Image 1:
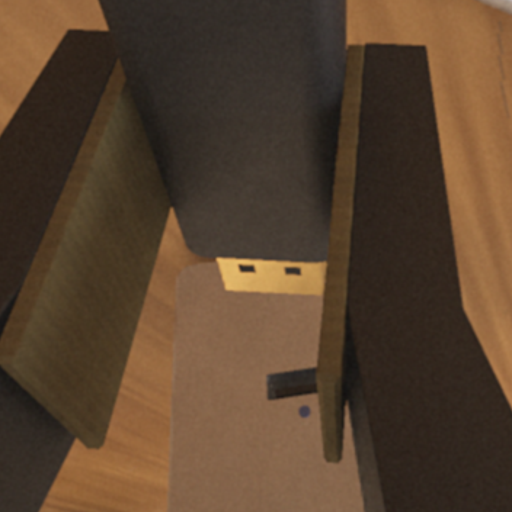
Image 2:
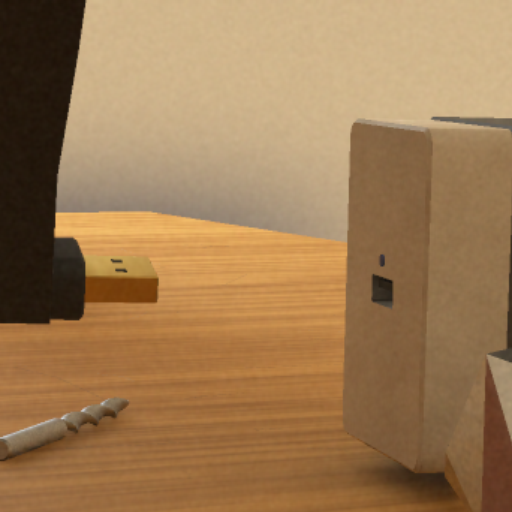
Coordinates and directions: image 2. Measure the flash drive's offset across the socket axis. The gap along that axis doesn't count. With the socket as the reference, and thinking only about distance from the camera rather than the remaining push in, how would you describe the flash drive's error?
Further from the camera than the target
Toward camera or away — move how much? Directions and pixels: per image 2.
0.8 mm toward the camera.
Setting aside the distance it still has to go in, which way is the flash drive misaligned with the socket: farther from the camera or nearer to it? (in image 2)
Farther
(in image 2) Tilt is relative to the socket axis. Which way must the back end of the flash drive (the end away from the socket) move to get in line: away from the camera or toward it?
Toward it
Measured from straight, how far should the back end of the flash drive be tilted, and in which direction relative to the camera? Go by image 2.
3°, toward the camera
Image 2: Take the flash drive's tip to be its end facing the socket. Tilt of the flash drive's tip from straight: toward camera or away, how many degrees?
Toward, 3°
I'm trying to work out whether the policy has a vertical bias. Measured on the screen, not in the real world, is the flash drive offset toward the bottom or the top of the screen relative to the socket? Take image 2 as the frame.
Top
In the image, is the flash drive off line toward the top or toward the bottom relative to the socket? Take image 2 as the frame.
Toward the top
